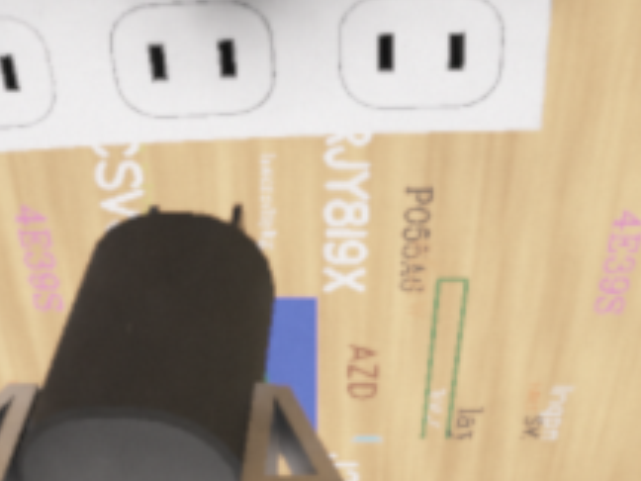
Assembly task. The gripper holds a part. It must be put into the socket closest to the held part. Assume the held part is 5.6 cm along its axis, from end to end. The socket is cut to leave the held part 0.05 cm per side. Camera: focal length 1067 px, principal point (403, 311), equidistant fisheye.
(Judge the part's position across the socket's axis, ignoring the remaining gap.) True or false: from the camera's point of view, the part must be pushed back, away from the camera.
False
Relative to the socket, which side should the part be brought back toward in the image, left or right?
Left
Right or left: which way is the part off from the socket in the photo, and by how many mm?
Right, 6.1 mm
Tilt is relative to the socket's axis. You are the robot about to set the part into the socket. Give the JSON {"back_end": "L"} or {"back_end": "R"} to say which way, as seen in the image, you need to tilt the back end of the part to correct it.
{"back_end": "R"}
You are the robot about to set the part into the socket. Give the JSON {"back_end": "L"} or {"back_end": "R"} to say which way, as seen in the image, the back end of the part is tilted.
{"back_end": "L"}
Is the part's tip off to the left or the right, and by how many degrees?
The right, 3°
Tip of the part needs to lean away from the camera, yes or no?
No
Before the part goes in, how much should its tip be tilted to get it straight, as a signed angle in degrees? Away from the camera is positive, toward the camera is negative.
-4°
